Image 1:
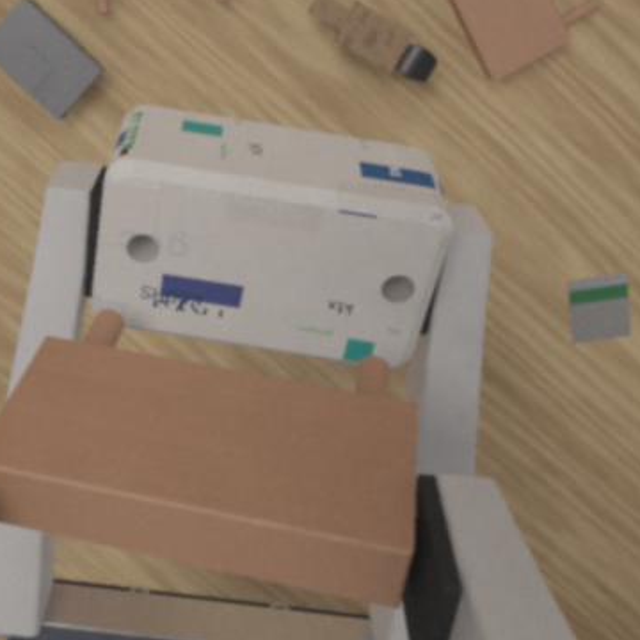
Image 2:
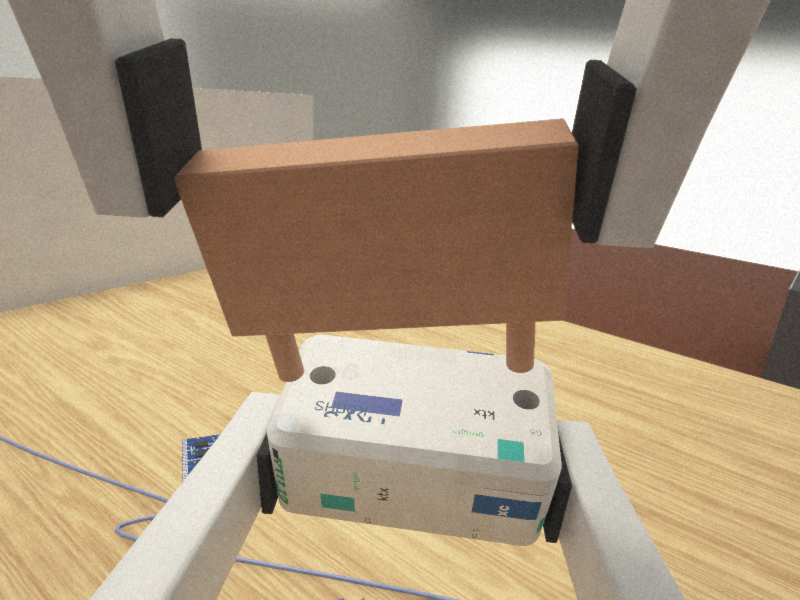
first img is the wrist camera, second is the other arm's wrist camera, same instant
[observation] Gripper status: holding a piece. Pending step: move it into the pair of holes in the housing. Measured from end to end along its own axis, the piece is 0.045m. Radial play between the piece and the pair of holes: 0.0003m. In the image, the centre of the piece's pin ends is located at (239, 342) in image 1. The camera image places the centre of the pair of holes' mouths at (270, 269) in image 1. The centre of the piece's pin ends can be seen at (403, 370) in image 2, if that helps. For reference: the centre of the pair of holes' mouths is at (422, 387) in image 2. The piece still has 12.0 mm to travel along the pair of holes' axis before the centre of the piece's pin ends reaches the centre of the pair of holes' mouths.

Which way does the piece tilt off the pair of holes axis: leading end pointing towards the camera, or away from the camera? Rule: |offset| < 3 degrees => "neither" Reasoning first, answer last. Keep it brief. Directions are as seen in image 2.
Leading end at (403, 370)
30 mm back along its center line: (383, 236)
If it were straight, that would be at (409, 237)
The difference has a component of 1.3 px away from the camera
At about 3.13 px/mm, that's 1.3 / 3.13 = 0.4 mm
Its rear end leans asin(0.4 / 30) = 1° that way, so its leading end points towards the camera
So: neither
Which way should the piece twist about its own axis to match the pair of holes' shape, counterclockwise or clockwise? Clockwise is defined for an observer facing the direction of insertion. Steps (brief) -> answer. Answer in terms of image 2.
Across its leading end, its midline runs from (280, 375) to (533, 365)
Matched to the pair of holes, that would run from (282, 369) to (534, 372)
So it's rolled about 4° counterclockwise
So: clockwise
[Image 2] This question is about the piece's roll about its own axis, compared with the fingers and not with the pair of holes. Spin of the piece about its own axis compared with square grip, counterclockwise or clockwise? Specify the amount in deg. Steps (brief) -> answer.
Across its leading end, its midline runs from (280, 375) to (533, 365)
Square in the fingers, that would run from (279, 375) to (533, 365)
So it's rolled about 0°
So: 0 degrees
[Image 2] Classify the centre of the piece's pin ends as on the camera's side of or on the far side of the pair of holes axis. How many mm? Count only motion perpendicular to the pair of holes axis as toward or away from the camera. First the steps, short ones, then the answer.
Image 2: leading end at (403, 370), pair of holes at (422, 387)
Image 1: leading end at (239, 342), pair of holes at (270, 269)
Let g be the gap along the axis, d the offset away from image 2's camera, and s the offset to the right in image 2
s ≈ -4.2 mm
In image 2 it looks 2.9 mm out along the axis: 0.7 g + 0.71 d + 0.02 s = 2.9
In image 1 it looks 12.4 mm out along the axis: 0.52 g - 0.85 d + 0.09 s = 12.4
Solving: g = 12.0 mm, d = -7.7 mm
So: 7.7 mm to the camera's side
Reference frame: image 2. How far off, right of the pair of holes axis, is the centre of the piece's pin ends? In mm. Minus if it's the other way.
-4.2
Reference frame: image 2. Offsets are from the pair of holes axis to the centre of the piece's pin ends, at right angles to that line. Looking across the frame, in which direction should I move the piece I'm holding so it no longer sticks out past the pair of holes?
To the right.
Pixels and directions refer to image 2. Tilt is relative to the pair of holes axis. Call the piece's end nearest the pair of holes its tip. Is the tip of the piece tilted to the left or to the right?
The tip is tilted to the right.
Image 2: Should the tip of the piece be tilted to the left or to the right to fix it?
The tip should be tilted to the left.
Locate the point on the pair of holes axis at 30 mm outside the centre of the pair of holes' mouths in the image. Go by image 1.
(269, 374)
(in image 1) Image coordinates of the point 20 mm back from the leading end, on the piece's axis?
(217, 416)
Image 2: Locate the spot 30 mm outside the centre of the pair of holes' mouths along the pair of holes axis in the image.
(431, 273)
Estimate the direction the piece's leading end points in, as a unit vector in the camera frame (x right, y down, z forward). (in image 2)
[0.11, 0.80, 0.59]
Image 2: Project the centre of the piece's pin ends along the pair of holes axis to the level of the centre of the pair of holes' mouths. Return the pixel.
(401, 412)
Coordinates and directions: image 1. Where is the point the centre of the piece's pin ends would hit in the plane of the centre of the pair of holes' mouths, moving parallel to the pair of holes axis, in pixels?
(242, 303)
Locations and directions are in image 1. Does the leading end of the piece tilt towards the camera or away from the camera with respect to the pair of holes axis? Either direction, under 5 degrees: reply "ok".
ok
